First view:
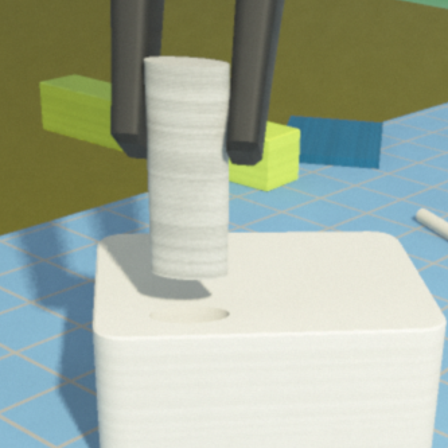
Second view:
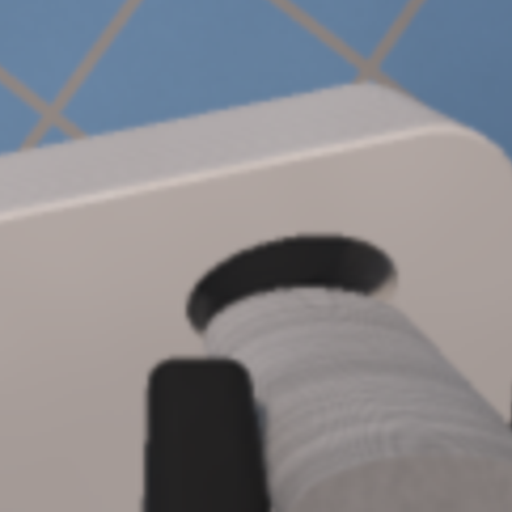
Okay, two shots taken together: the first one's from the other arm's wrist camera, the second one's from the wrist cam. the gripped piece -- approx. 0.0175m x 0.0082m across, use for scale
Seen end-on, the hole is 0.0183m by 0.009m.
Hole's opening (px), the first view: (189, 314)
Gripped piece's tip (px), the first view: (189, 272)
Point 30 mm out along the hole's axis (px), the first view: (188, 189)
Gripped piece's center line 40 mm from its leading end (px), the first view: (187, 95)
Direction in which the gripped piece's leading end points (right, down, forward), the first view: [-0.06, 0.88, 0.48]
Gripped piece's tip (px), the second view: (313, 342)
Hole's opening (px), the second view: (292, 293)
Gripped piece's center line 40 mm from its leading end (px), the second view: (415, 495)
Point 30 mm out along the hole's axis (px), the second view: (353, 380)
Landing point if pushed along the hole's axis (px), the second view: (295, 316)
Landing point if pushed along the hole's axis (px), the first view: (189, 311)

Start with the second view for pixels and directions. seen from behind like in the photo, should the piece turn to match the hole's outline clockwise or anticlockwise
anticlockwise

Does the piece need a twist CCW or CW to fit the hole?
It needs a 12° twist CCW.

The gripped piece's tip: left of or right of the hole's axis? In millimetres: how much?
Right, 0.2 mm

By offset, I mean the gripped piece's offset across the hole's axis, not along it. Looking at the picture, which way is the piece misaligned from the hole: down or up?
Down

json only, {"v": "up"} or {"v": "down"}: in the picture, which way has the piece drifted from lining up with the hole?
{"v": "down"}

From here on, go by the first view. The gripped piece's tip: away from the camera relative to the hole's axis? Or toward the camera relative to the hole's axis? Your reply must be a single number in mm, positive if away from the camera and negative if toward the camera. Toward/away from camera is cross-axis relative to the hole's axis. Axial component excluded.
1.9

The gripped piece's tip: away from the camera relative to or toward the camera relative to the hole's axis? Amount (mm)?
Away, 1.9 mm
